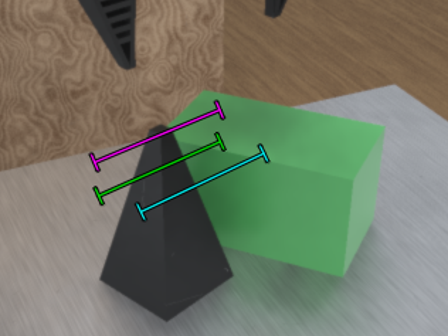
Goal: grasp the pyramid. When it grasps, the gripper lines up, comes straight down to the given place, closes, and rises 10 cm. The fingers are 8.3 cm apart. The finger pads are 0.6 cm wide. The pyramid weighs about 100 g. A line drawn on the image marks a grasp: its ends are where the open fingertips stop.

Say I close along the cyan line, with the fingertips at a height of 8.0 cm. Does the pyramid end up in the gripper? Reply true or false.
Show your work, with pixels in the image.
Open fingertips: (140, 211) and (263, 153)
Way in: clear.
Between the pads: nothing. They close 2.0 cm to the side of it.
Answer: false
